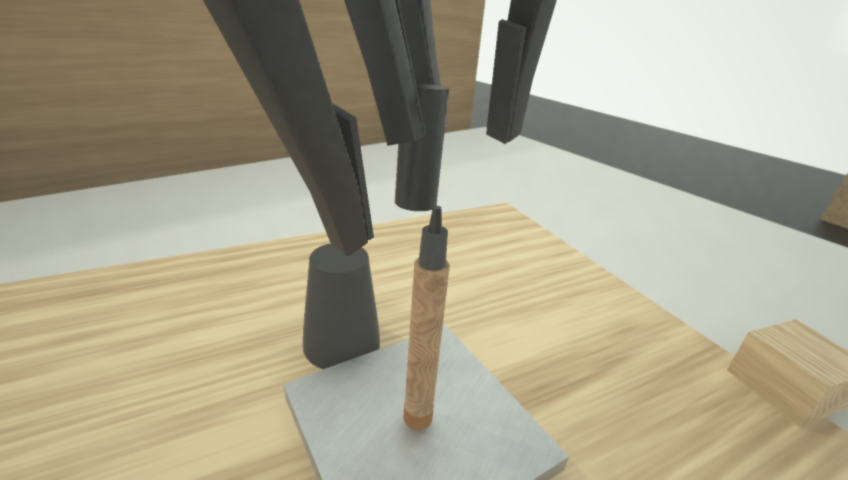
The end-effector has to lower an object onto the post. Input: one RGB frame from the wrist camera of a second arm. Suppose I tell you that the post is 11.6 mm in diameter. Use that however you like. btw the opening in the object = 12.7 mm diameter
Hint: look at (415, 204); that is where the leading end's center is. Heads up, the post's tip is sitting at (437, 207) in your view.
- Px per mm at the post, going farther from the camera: 1.1
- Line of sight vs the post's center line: 65°
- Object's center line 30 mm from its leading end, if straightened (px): (421, 119)
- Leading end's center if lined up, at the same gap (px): (438, 191)
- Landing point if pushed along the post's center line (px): (414, 220)

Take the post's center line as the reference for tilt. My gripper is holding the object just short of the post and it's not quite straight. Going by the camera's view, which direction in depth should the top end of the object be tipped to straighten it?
Toward the camera

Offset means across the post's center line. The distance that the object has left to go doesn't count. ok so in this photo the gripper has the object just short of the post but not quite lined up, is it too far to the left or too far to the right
too far to the left

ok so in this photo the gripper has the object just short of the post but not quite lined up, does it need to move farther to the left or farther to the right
farther to the right

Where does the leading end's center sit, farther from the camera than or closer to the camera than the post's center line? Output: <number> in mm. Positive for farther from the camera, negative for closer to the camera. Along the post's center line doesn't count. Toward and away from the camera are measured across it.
-12.8

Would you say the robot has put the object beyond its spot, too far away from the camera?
No

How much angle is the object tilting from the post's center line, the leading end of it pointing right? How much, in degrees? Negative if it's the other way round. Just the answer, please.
-1
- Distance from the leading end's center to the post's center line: 15.1 mm
